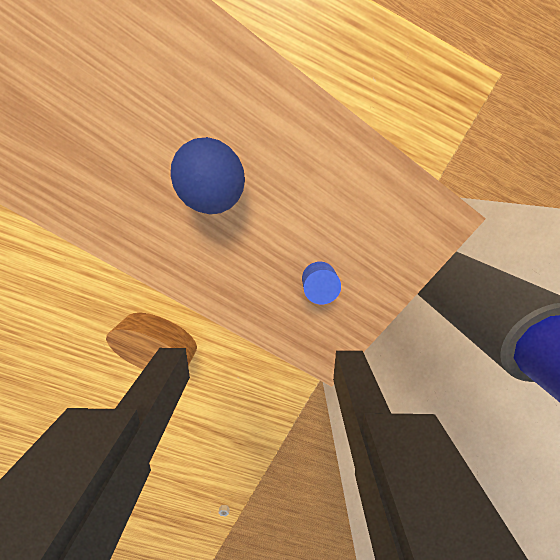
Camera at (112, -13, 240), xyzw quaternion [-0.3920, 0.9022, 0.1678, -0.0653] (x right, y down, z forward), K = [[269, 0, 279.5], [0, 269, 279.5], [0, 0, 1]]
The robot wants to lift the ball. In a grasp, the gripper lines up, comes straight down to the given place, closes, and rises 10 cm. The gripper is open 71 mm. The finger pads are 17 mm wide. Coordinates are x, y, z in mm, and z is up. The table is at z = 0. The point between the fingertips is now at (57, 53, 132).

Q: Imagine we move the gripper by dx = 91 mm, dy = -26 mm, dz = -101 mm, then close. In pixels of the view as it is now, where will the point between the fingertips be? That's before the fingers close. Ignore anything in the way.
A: (209, 177)

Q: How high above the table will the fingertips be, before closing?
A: 31 mm

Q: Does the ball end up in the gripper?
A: Yes.

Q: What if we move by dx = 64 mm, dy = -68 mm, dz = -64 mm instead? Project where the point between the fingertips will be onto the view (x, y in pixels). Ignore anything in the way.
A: (276, 161)

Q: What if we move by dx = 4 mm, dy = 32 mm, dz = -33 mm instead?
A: (223, 353)

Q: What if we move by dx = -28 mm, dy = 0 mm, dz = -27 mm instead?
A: (297, 362)

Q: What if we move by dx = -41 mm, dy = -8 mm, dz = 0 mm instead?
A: (326, 402)
